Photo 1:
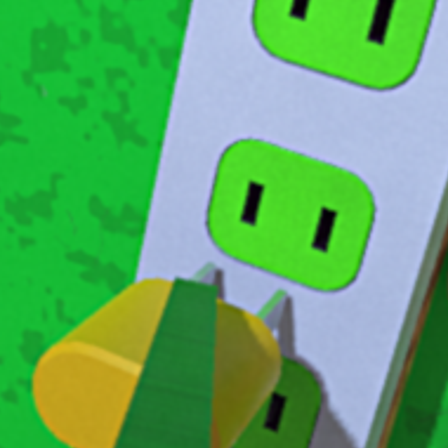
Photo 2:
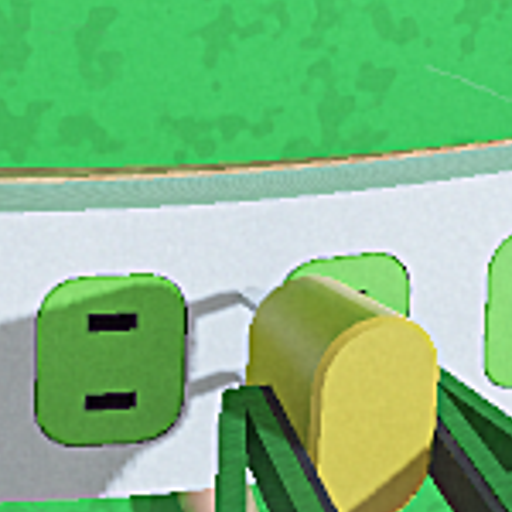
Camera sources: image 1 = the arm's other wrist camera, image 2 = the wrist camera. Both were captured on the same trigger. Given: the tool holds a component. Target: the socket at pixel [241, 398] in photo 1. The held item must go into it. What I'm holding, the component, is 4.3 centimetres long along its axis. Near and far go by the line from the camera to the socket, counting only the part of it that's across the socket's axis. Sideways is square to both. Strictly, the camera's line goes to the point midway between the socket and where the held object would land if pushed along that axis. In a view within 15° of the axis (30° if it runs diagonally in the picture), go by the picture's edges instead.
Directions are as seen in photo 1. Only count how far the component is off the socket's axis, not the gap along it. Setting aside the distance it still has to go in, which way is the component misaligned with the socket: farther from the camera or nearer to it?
Nearer

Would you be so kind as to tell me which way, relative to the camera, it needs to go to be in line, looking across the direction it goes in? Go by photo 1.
Away from the camera

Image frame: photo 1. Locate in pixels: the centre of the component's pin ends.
(244, 292)

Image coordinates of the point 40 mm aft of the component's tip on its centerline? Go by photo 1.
(132, 406)

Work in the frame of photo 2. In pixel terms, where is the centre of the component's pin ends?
(256, 333)

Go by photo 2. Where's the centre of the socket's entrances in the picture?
(111, 362)

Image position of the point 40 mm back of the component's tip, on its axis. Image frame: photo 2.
(365, 418)

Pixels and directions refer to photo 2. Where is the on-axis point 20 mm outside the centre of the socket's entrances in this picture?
(139, 406)

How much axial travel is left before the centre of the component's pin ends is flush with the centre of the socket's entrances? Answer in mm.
2.3 mm

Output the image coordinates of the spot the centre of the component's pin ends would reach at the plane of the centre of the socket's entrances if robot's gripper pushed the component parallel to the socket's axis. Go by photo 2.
(251, 329)

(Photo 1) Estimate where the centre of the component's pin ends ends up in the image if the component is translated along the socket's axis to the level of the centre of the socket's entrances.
(249, 287)

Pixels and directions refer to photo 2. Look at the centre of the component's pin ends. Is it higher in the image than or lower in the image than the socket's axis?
higher

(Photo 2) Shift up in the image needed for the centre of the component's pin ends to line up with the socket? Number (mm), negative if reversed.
-3.2
